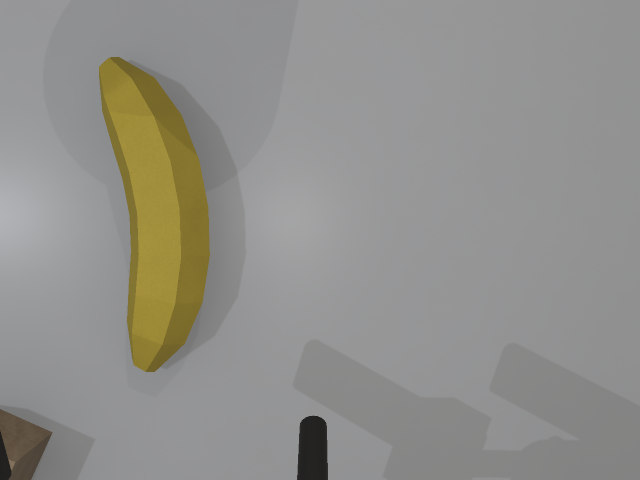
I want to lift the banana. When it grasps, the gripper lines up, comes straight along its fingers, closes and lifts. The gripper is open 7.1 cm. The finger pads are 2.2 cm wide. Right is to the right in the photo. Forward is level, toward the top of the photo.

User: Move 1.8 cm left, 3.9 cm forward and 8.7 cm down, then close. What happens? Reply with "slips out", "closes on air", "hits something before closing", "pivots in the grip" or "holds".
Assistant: holds
